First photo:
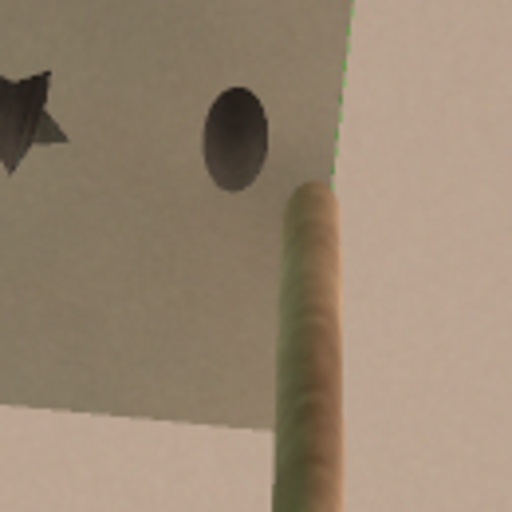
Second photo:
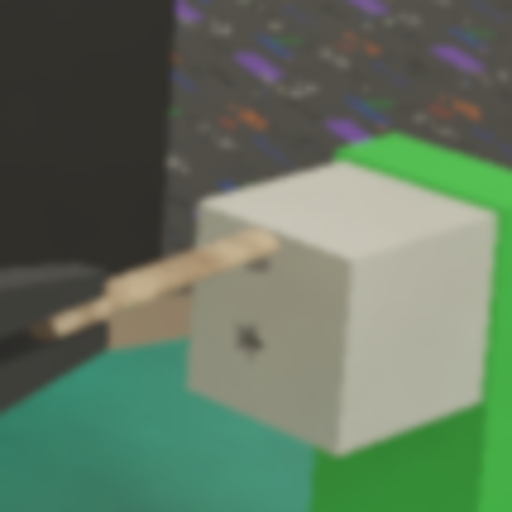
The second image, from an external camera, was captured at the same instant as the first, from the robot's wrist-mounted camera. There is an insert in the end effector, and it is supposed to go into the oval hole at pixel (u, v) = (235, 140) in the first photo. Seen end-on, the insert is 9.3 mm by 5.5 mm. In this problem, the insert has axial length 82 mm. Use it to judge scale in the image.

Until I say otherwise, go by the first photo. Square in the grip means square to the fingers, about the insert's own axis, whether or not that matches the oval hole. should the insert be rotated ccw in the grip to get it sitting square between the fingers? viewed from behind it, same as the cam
yes

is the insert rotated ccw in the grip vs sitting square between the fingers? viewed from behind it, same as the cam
no

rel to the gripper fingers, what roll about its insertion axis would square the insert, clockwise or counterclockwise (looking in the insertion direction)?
counterclockwise

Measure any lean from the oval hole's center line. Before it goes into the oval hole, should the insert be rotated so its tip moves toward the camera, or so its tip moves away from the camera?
It should be rotated so its tip moves away from the camera.

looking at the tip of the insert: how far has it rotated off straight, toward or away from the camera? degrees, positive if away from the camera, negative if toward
-7°

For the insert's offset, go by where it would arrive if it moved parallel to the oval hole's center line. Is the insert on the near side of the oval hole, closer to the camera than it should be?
No

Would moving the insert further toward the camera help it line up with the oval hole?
Yes

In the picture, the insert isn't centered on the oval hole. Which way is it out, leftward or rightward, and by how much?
Rightward, 7 mm

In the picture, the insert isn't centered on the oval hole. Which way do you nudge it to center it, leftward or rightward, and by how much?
Leftward, 7 mm
